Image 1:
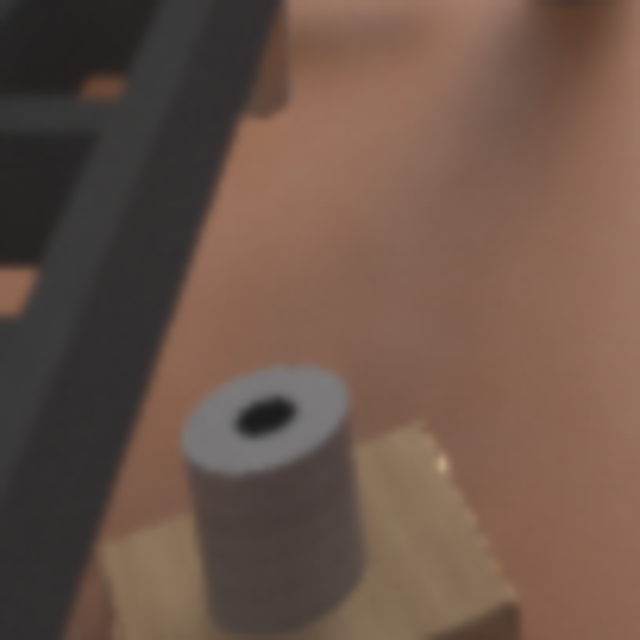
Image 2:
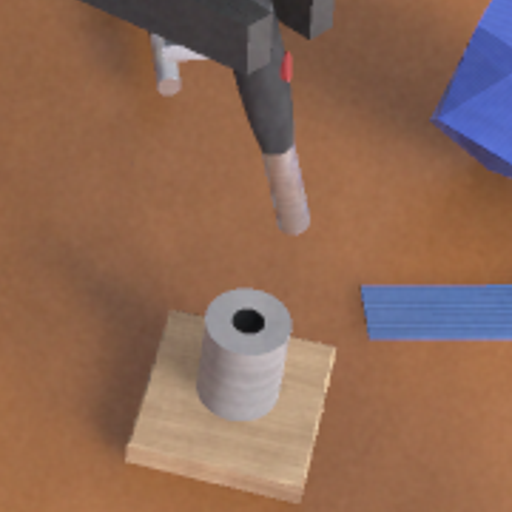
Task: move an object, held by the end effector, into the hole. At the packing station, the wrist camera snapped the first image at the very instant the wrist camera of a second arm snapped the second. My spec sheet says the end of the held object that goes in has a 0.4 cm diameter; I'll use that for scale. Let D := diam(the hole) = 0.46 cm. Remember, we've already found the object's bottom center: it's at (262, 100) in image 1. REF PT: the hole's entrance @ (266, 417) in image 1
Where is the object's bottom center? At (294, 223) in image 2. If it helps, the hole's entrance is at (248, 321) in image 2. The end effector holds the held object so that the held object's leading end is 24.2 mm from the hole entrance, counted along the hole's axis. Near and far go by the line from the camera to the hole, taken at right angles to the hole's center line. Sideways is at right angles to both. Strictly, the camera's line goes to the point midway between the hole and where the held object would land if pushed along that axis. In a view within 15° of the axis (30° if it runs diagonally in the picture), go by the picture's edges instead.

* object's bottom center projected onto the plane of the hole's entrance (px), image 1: (297, 372)
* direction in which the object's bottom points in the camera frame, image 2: [0.26, 0.66, 0.70]
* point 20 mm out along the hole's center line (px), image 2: (264, 221)

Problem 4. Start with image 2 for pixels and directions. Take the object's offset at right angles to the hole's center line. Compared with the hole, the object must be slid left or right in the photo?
Left

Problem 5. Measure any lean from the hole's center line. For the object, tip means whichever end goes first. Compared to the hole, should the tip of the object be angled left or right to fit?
Left.

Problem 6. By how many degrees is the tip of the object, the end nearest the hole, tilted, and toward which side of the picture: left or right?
16° to the right
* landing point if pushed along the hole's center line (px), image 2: (272, 345)

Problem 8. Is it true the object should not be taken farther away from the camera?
No

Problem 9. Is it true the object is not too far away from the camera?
Yes
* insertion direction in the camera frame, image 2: [-0.01, 0.64, 0.77]
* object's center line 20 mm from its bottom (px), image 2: (267, 102)
